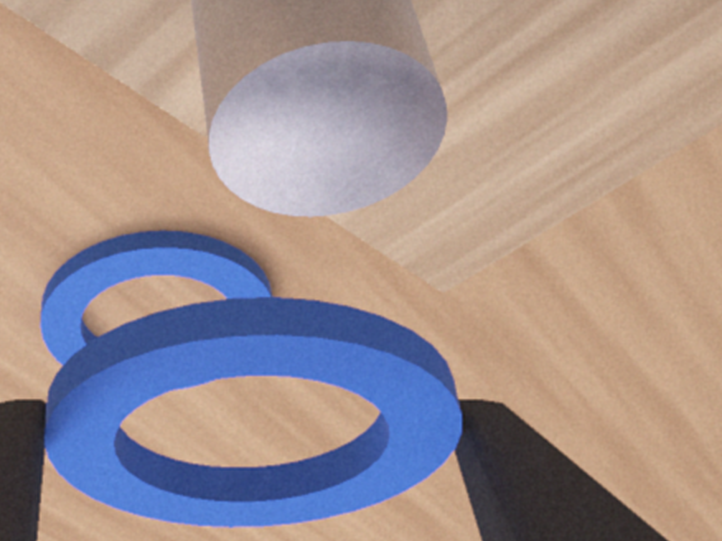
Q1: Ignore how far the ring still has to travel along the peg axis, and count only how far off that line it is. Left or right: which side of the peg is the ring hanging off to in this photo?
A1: left
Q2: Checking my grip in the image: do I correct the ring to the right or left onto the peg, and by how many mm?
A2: Right, 12.5 mm
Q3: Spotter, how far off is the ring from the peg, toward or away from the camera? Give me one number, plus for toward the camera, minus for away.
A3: -19.1 mm
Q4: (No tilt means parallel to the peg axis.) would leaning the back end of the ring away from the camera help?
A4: no
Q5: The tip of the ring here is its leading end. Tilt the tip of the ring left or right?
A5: Left
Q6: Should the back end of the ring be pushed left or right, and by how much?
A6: Right, 3°
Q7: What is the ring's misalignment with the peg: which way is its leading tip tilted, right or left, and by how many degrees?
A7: Right, 3 degrees
